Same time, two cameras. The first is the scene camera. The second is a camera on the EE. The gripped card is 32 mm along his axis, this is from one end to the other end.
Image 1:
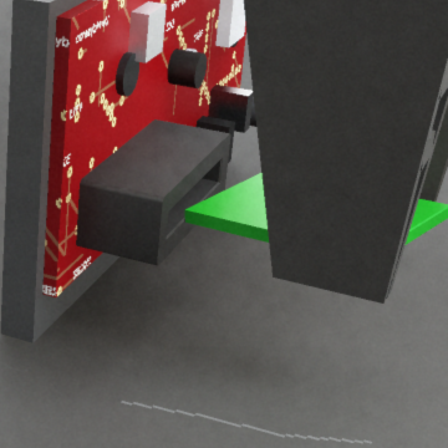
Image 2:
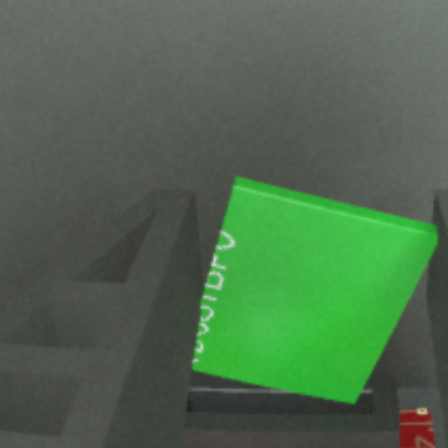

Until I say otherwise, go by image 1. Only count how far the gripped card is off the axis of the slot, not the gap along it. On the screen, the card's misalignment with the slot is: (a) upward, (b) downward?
(a) upward
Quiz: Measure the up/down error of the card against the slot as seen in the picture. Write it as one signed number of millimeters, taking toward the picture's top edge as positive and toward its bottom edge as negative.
+1 mm
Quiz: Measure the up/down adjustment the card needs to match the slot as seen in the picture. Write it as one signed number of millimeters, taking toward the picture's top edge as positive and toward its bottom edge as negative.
-1 mm
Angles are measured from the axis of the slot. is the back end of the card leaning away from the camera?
no
